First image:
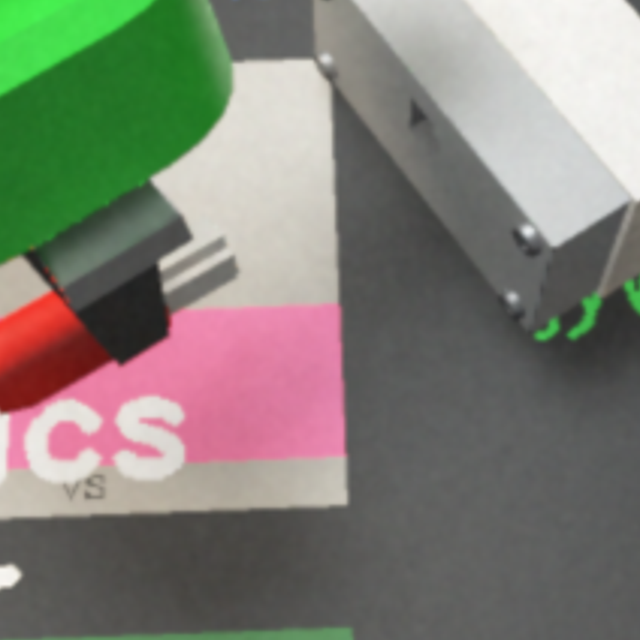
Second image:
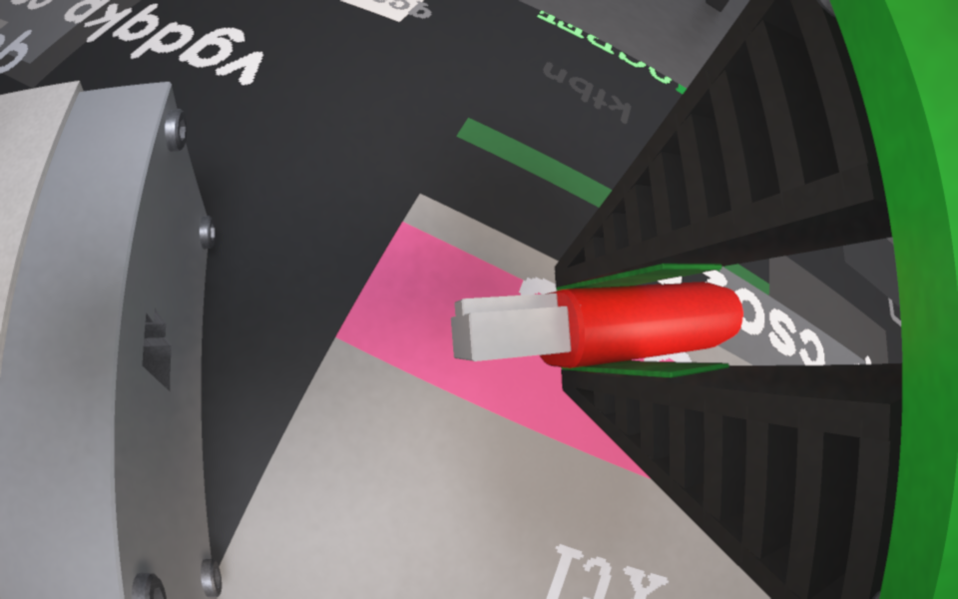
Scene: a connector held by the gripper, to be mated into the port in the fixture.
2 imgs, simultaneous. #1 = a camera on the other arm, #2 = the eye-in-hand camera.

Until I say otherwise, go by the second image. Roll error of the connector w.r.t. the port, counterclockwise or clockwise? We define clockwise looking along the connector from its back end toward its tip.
counterclockwise
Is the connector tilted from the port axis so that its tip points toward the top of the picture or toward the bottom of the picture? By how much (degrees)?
0.6° down
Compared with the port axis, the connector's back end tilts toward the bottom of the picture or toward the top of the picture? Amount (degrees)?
0.6° up
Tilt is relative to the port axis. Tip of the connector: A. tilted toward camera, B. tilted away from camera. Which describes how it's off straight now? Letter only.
B
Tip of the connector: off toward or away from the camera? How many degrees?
Away, 2.1°
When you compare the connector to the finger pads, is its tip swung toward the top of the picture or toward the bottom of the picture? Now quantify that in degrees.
1.1° down
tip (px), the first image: (223, 246)
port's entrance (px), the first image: (421, 127)
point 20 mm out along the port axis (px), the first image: (332, 179)
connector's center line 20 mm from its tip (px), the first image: (128, 300)
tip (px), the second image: (460, 337)
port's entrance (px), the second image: (158, 354)
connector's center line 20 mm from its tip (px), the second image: (581, 327)
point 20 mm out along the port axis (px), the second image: (294, 348)
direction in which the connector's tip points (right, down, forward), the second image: [-0.96, 0.06, -0.28]
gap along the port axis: 44 mm
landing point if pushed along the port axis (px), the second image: (158, 353)
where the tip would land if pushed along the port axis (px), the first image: (421, 128)
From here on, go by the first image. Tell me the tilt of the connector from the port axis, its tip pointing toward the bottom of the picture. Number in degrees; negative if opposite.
1.0
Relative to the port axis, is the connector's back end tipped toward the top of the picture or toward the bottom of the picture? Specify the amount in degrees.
1.0° up
